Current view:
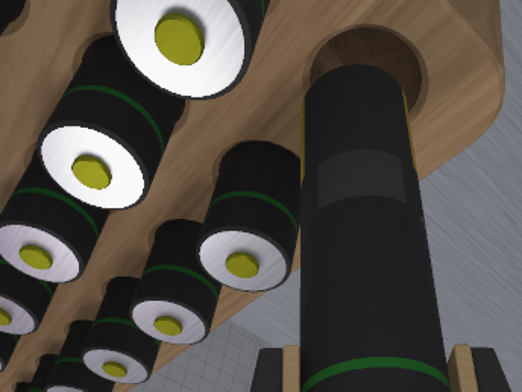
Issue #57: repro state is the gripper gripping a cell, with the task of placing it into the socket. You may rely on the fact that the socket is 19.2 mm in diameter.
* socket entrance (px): (364,87)
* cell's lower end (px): (353,113)
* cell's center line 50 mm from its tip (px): (371,357)
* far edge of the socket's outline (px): (357,135)
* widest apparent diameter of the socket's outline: 112 px
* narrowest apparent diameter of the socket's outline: 104 px
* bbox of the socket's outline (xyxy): [308, 31, 421, 135]
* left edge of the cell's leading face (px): (300,110)
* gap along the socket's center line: 0.27 cm
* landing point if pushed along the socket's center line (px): (354,103)
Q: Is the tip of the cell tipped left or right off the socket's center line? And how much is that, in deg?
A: left, 8°
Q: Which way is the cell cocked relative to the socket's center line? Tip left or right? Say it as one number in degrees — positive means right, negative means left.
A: -8
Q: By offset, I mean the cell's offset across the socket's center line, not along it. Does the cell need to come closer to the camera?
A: Yes.
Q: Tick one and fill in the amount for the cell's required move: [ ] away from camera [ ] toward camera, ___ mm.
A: Toward camera, 3.2 mm
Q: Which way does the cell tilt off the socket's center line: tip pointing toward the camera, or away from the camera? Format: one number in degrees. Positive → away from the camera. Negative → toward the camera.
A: 1
